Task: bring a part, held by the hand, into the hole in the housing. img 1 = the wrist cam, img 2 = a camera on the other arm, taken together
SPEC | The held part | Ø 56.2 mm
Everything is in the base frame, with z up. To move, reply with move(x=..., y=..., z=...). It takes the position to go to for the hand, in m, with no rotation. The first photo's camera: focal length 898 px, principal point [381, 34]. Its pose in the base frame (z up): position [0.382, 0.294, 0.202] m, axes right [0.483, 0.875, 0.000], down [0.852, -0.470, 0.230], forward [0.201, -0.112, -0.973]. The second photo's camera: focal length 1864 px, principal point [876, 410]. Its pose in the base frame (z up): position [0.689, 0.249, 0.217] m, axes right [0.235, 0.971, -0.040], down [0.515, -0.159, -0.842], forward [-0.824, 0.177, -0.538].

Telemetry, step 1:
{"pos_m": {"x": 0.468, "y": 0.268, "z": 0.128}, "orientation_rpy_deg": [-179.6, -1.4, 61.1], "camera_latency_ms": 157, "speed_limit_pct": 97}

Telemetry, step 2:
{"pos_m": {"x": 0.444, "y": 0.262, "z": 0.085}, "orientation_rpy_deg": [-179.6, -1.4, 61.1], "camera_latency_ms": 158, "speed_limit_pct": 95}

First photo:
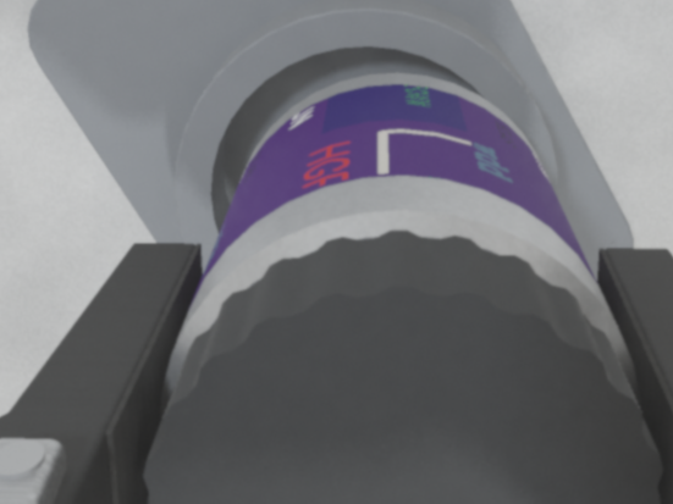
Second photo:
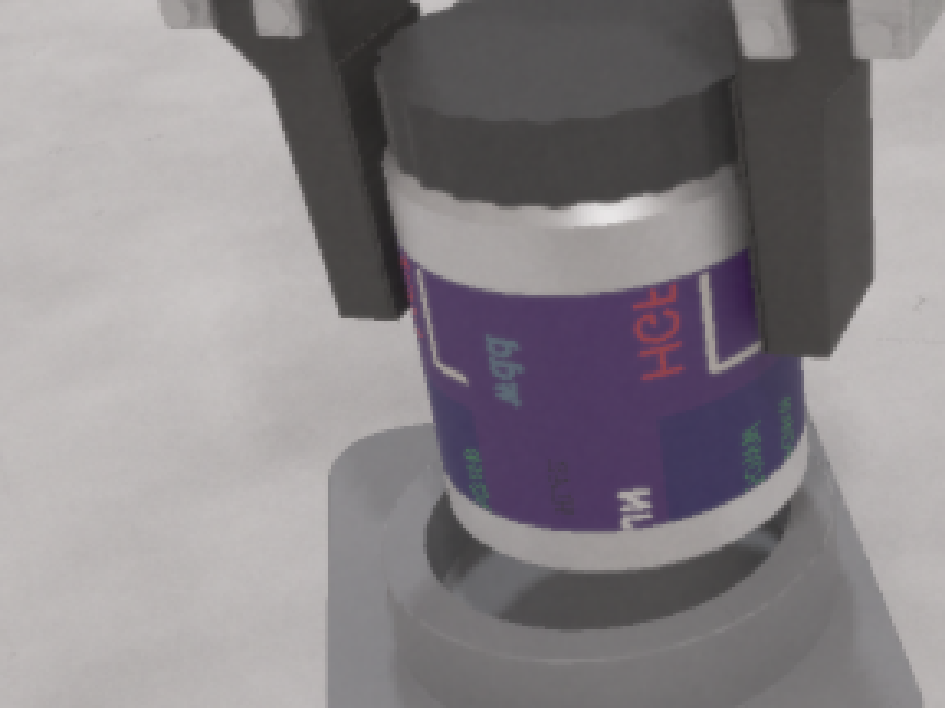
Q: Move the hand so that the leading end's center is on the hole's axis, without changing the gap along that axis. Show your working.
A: Now at {"x": 0.444, "y": 0.262, "z": 0.085}
Move by {"x": -0.003, "y": -0.004, "z": 0.000}
x: 0.444 - 0.003 = 0.441
y: 0.262 - 0.004 = 0.258
z: 0.085 + 0.000 = 0.085
So: move(x=0.441, y=0.258, z=0.085)
